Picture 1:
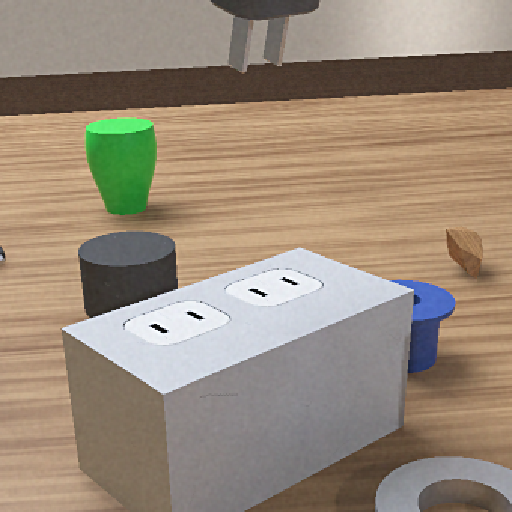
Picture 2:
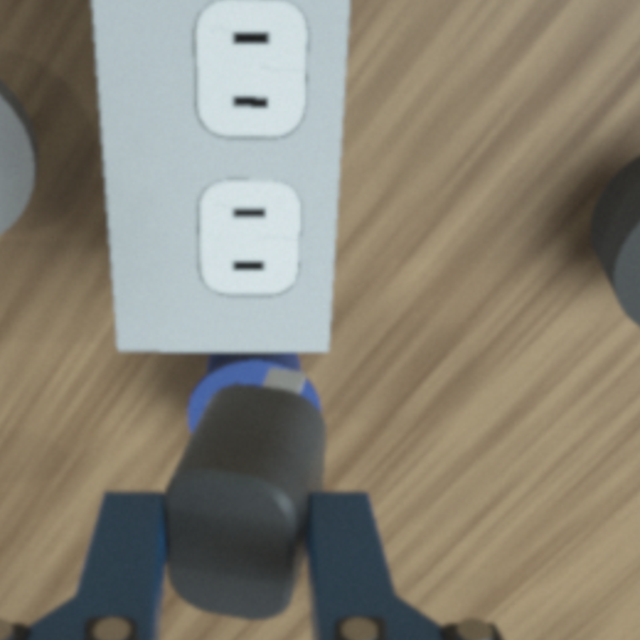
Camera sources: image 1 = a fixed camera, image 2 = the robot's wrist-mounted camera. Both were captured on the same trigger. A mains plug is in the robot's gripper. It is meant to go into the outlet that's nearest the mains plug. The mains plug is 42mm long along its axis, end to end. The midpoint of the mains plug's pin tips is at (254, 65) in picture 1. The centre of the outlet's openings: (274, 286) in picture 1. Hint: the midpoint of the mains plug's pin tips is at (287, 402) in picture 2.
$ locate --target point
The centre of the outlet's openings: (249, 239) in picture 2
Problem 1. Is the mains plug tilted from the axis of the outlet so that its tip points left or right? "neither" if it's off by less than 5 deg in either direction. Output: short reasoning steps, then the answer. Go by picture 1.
Tip at (254, 65)
10 mm back along its center line: (260, 29)
If it were straight, that would be at (254, 27)
The difference has a component of 5.9 px right
At about 3.71 px/mm, that's 5.9 / 3.71 = 1.6 mm
Its back end leans asin(1.6 / 10) = 9° that way, so its tip points left
=> Left

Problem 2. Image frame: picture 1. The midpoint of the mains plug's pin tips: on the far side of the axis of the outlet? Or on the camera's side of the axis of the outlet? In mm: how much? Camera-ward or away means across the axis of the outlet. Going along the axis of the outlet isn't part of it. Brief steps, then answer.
Picture 1: tip at (254, 65), outlet at (274, 286)
Picture 2: tip at (287, 402), outlet at (249, 239)
Let g be the gap along the axis, d the offset away from picture 1's camera, and s the offset to the right in picture 1
s ≈ -5.2 mm
In picture 1 it looks 60.9 mm out along the axis: 0.92 g + 0.39 d = 60.9
In picture 2 it looks 6.3 mm across the axis (right is positive): 0.73 d - 0.68 s = 6.3
Solving: g = 64.6 mm, d = 3.8 mm
=> Far side, 3.8 mm

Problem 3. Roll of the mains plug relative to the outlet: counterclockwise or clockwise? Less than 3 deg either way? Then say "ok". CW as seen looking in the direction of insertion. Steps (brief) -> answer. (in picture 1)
Across its tip, its midline runs from (234, 69) to (273, 62)
Matched to the outlet, that would run from (234, 69) to (273, 62)
So it's rolled about 0°
=> ok

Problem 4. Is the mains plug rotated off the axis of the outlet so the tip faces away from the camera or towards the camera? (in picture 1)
Away
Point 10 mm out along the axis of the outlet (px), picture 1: (273, 256)
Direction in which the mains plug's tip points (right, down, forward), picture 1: [-0.11, 0.77, 0.63]
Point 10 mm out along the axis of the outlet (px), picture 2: (249, 261)
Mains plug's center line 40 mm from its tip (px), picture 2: (230, 545)
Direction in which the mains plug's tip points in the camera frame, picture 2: [0.23, -0.62, 0.75]
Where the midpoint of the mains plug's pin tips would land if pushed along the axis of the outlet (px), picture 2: (278, 234)
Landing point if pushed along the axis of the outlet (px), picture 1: (257, 282)
